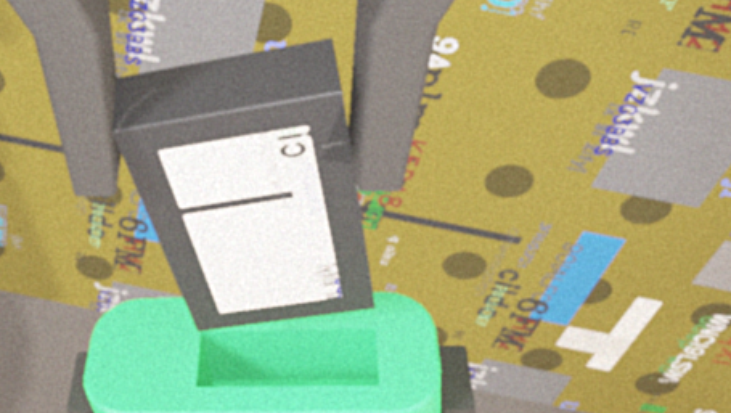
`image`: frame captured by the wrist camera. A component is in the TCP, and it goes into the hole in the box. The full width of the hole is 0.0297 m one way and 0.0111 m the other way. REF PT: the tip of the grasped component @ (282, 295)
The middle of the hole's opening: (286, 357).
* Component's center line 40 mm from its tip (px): (236, 133)
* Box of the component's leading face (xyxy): [195, 258, 375, 332]
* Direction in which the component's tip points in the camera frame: [0.25, 0.64, 0.73]
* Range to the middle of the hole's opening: 16.9 cm
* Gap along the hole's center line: 13.6 mm
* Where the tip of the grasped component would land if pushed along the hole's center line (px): (290, 346)
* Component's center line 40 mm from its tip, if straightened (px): (252, 105)
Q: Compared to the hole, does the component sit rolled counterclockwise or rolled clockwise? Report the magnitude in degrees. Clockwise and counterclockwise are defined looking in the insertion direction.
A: Counterclockwise, 5.2 degrees
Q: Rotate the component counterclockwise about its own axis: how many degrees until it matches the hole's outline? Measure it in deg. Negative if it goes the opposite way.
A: -5.2
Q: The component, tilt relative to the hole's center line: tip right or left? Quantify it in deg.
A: Right, 3.7 degrees
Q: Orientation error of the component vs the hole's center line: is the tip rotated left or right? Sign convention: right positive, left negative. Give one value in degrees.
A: 3.7
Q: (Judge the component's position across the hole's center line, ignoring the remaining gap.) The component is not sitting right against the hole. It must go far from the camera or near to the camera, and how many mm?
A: Near to the camera, by 2.2 mm.
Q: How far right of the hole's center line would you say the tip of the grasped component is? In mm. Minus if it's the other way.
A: 1.0
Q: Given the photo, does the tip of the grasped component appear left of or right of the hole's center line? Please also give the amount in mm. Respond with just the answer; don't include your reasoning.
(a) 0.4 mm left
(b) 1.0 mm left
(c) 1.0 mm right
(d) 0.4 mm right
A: c
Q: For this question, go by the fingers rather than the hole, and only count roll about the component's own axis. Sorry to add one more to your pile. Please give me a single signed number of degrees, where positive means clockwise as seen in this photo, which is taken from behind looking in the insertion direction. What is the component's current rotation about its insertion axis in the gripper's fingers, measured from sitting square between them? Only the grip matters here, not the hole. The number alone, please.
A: -2.6
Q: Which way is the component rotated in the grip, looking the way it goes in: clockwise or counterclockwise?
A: counterclockwise
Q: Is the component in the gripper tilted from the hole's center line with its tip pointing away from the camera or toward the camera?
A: Away
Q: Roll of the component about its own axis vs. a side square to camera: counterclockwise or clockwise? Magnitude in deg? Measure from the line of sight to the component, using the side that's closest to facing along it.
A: Clockwise, 8.2 degrees
